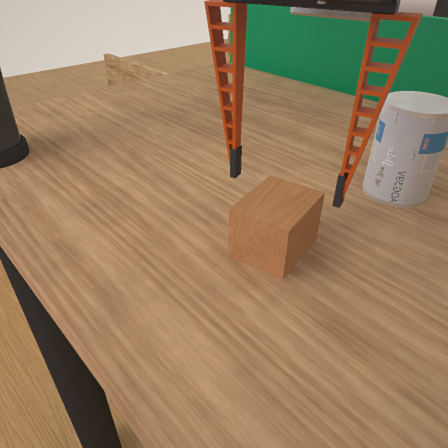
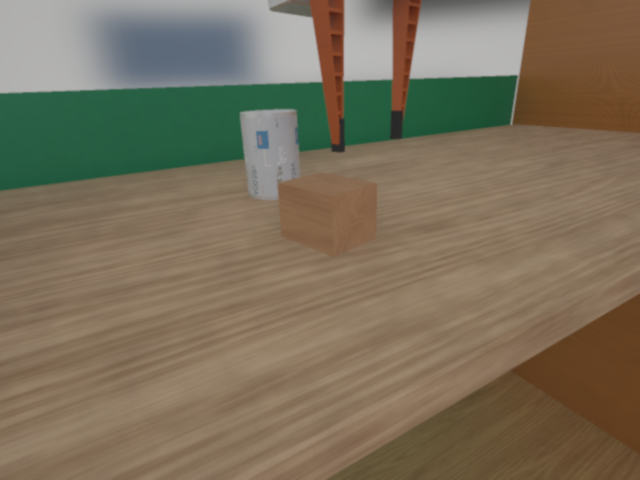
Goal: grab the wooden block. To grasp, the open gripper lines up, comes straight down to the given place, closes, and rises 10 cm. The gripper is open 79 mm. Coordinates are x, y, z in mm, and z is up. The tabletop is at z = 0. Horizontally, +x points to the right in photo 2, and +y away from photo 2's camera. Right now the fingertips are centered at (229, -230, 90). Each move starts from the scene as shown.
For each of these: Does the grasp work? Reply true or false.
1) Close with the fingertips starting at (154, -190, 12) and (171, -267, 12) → false
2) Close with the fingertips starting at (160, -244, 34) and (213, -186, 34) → true
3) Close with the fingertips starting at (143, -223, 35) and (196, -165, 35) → true
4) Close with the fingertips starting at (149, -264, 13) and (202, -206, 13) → false
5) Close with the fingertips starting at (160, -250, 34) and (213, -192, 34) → true
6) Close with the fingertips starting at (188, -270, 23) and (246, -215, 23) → true
